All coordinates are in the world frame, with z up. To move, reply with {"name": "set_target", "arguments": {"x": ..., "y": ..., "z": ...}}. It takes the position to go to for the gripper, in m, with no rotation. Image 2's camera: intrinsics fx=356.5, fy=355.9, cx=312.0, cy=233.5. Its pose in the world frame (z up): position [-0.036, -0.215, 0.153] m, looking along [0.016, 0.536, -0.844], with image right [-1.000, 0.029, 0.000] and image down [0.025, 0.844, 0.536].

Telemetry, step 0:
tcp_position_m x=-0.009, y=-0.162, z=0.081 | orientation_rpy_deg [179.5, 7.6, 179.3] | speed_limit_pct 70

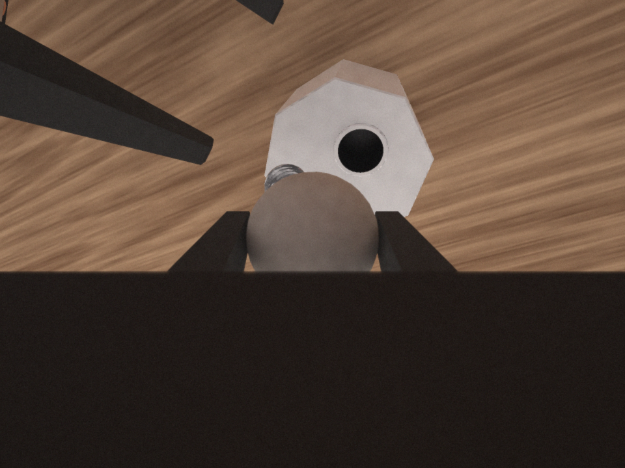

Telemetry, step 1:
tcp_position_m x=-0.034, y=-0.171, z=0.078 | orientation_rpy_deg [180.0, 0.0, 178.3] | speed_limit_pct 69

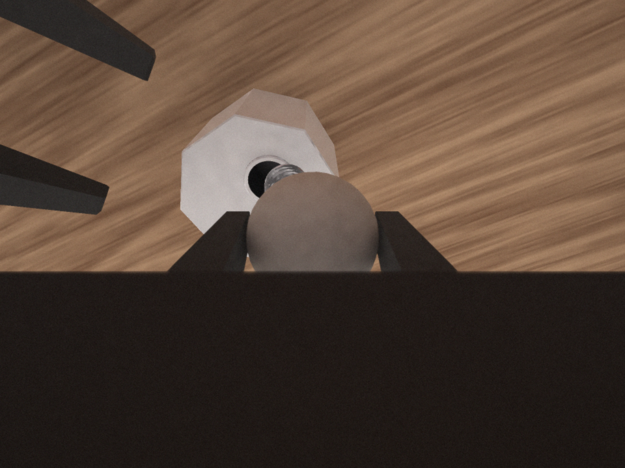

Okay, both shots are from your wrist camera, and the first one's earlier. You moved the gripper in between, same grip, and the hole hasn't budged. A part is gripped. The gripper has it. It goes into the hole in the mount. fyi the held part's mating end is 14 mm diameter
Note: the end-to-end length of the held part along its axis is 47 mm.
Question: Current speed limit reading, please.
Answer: 69%
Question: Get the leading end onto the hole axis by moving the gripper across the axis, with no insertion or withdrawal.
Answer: {"name": "set_target", "arguments": {"x": -0.028, "y": -0.168, "z": 0.078}}
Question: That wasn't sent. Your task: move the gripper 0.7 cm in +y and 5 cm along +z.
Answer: {"name": "set_target", "arguments": {"x": -0.034, "y": -0.164, "z": 0.128}}
